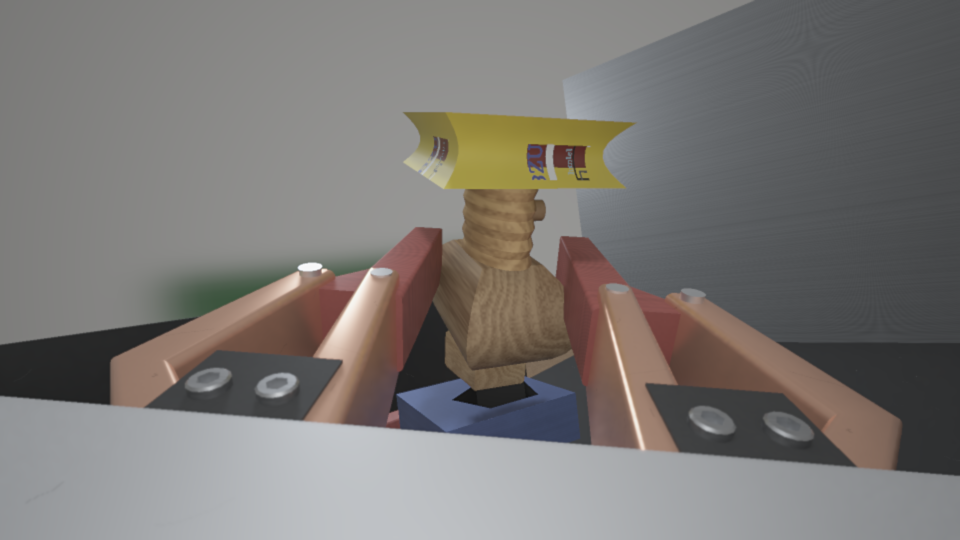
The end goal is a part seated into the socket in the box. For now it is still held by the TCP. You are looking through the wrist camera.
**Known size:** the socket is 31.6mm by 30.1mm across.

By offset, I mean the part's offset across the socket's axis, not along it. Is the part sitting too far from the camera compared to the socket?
No
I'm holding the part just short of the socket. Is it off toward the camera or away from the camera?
It's off toward the camera.
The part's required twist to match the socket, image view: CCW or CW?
CCW
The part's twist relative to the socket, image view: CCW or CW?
CW
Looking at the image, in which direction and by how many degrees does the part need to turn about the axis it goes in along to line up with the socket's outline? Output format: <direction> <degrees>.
counterclockwise 10
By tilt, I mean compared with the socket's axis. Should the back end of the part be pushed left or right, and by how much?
Left, 9°
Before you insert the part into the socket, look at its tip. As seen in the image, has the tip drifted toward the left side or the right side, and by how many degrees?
The left side, 9 degrees
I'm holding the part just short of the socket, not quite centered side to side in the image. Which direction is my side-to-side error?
Leftward.
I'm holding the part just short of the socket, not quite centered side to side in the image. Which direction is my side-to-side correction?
Rightward.
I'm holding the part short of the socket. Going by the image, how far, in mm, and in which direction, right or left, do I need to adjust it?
2.1 mm, right
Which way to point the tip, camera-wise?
Toward the camera.
